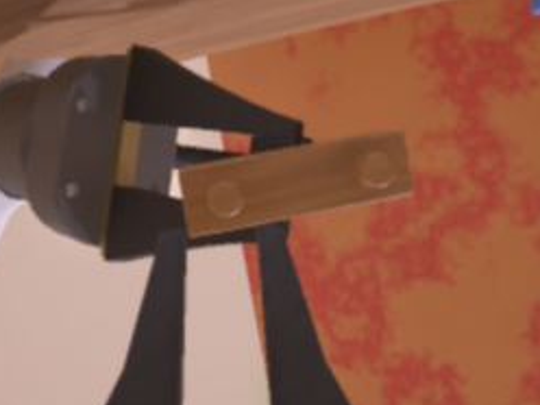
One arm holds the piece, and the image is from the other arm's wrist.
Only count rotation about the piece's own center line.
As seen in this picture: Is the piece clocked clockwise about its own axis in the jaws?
no
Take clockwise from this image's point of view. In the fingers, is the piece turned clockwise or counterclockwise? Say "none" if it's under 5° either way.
counterclockwise
